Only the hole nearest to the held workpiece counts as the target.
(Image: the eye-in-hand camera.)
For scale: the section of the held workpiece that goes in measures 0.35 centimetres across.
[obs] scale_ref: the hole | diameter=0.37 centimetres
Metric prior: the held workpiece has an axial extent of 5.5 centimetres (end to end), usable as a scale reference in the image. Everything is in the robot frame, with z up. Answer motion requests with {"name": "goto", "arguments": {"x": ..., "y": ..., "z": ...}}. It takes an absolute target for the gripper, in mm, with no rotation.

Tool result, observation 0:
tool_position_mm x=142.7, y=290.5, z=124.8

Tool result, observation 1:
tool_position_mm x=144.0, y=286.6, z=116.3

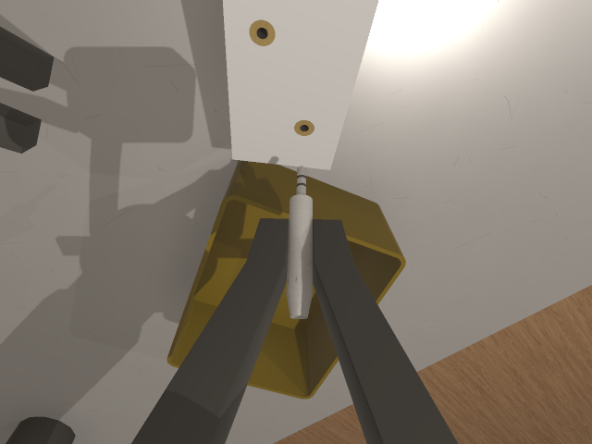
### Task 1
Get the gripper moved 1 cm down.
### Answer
{"name": "goto", "arguments": {"x": 144.0, "y": 286.6, "z": 106.3}}

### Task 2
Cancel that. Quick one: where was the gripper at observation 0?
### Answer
x=142.7, y=290.5, z=124.8

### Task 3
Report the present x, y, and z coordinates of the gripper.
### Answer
x=144.0, y=286.6, z=116.3
